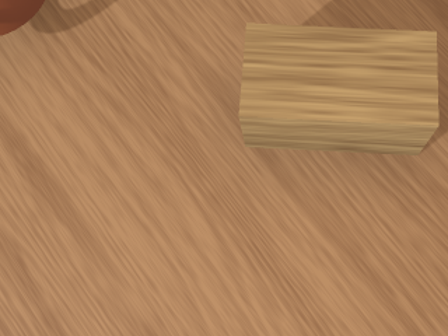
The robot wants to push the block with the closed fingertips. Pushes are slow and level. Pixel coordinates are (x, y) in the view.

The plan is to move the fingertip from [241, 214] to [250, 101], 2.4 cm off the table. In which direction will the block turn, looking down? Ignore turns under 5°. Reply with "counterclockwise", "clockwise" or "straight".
clockwise

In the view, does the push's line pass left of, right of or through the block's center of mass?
Left of it

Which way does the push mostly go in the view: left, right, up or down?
up
